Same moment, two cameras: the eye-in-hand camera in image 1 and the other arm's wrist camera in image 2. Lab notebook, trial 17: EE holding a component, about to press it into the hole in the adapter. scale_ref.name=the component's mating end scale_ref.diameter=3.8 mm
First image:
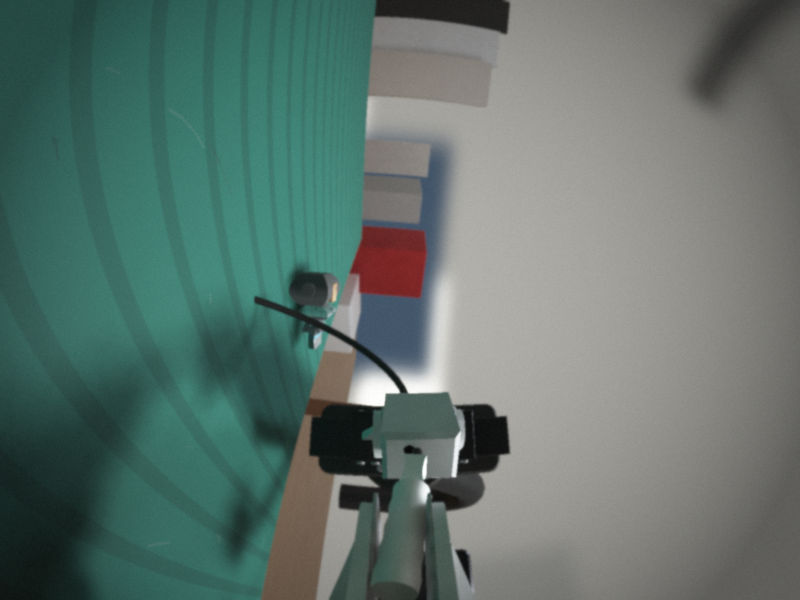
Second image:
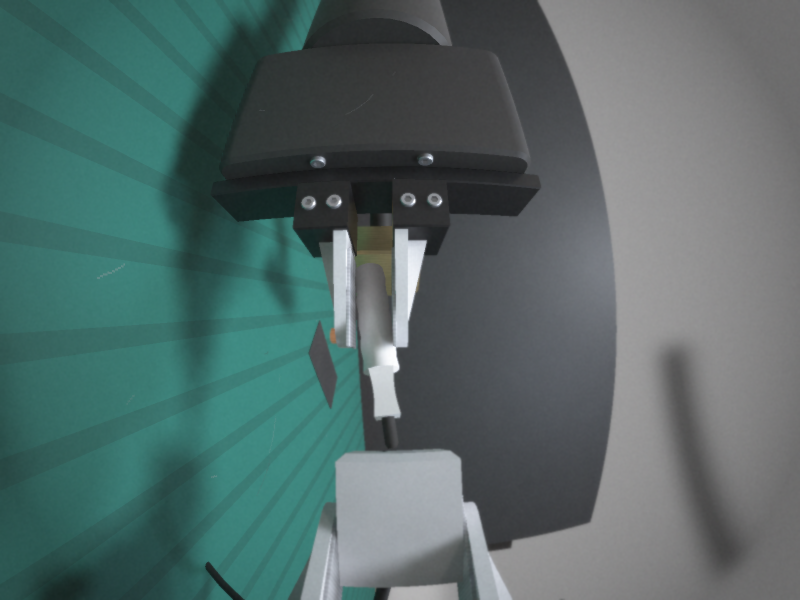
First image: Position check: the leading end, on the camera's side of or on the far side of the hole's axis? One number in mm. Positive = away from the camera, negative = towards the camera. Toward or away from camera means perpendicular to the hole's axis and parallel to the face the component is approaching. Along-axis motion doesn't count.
-0.4

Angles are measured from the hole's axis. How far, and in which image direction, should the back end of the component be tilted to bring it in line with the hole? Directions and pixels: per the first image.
7° to the right

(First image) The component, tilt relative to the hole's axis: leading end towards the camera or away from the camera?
Away

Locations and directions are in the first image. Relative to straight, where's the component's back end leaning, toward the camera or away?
It's leaning toward the camera.

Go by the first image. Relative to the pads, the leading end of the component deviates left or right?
Right
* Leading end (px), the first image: (417, 450)
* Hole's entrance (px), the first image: (409, 450)
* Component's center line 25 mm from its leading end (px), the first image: (410, 495)
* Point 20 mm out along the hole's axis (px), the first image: (410, 487)
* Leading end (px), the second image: (392, 448)
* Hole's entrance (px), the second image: (382, 451)
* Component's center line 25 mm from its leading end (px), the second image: (380, 365)
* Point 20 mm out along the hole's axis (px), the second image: (381, 382)
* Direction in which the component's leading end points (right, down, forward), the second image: [0.15, 0.87, -0.48]
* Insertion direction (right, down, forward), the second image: [0.03, 0.90, -0.43]
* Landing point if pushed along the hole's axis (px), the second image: (392, 451)
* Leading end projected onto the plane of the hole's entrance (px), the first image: (417, 448)

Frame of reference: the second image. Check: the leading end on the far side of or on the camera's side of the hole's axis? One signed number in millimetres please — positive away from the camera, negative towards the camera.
0.5

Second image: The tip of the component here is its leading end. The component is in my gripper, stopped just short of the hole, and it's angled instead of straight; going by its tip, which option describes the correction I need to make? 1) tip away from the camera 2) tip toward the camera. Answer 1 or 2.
1

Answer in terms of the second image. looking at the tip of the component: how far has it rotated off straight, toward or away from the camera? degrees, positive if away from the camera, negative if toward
-3°
